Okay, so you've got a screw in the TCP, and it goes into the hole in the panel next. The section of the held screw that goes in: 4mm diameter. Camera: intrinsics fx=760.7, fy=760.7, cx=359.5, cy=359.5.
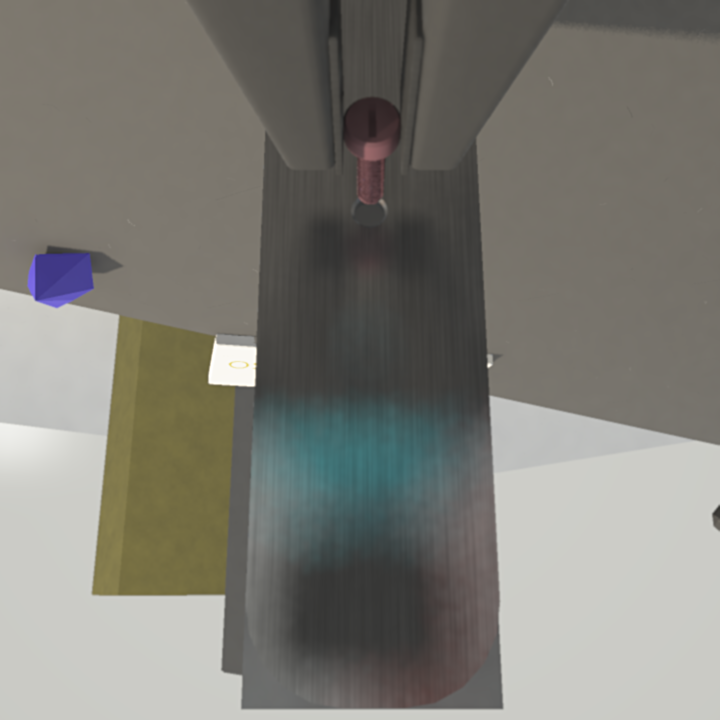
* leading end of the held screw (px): [370, 193]
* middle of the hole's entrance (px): [369, 211]
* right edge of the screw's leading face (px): [383, 193]
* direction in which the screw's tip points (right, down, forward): [0.00, 0.29, 0.96]
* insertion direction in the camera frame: [0.00, 0.29, 0.96]
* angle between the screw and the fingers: 0.0°
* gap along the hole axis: 1.2 mm
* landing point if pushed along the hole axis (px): [370, 197]
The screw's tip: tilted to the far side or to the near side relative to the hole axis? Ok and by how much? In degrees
0.0°
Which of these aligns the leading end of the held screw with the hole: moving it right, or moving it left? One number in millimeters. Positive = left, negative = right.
0.1
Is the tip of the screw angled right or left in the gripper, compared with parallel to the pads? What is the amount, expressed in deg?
0.0°
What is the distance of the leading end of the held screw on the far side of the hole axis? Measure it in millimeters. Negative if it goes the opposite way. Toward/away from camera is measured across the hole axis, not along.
2.4
